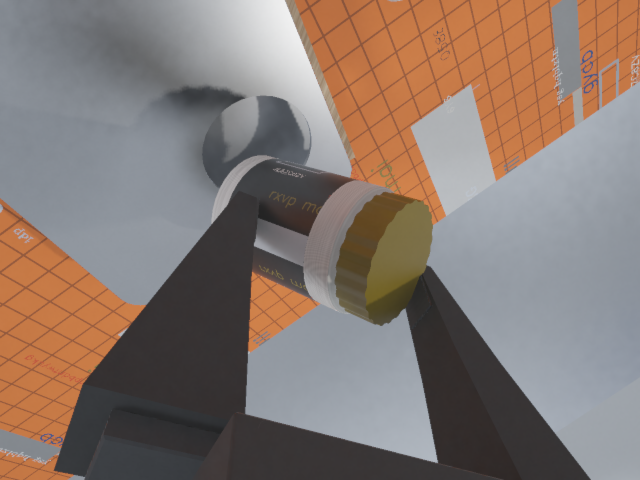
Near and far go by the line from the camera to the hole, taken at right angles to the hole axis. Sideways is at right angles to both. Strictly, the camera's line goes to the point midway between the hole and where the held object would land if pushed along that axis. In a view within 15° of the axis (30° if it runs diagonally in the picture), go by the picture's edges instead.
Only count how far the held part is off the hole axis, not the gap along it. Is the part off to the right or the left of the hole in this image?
The left

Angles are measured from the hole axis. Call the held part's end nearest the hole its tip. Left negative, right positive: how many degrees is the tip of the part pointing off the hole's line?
-30°

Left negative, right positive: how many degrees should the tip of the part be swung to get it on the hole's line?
30°

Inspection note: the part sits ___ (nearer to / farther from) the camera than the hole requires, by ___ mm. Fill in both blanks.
Farther from, 11.9 mm
